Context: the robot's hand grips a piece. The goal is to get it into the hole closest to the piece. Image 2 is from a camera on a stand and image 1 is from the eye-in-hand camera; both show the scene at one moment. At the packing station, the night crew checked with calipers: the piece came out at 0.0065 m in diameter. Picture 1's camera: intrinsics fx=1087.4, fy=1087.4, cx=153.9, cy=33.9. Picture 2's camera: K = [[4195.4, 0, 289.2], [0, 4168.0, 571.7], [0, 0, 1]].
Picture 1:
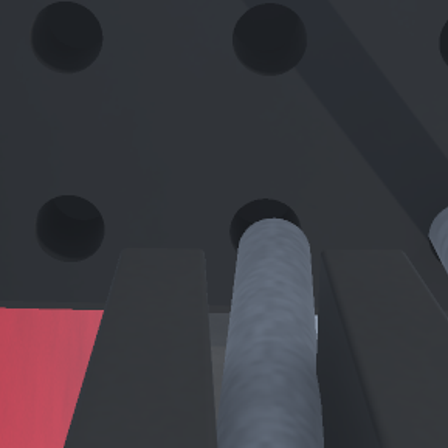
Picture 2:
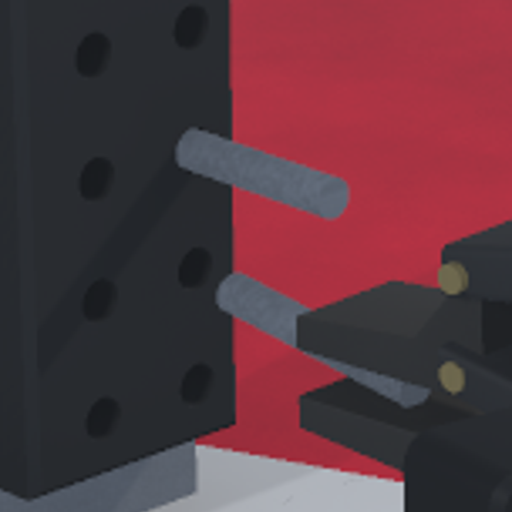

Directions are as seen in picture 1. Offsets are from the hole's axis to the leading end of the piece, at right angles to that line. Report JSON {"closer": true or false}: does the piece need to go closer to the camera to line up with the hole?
{"closer": false}

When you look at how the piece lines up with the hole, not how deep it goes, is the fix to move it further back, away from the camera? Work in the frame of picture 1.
Yes

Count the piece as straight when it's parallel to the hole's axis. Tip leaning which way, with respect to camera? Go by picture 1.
Away from the camera.

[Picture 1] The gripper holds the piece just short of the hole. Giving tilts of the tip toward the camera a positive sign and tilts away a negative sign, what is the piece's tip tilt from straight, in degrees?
-4°

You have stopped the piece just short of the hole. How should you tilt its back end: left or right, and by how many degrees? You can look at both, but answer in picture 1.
Right, 3°

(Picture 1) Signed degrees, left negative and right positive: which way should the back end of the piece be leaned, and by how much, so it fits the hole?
+3°

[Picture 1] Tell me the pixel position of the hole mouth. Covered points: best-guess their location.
[265, 232]

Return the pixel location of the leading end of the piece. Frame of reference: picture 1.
[274, 252]

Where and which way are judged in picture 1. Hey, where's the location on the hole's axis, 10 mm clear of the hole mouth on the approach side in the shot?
[270, 274]

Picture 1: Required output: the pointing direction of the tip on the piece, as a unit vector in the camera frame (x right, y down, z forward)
[0.12, -0.14, 0.98]

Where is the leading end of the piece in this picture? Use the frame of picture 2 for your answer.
[233, 291]

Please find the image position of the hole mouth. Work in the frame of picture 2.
[195, 268]

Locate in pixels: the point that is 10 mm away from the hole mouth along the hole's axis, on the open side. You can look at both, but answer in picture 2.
[238, 285]

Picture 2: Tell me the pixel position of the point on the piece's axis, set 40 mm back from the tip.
[402, 380]

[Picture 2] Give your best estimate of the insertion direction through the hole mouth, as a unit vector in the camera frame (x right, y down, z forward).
[-0.69, -0.30, 0.66]

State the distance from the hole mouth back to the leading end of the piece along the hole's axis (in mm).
11.9 mm

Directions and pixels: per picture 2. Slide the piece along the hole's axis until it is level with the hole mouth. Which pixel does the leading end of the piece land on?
[182, 272]

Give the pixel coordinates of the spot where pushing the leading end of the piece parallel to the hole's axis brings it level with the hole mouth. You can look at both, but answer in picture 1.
[267, 205]
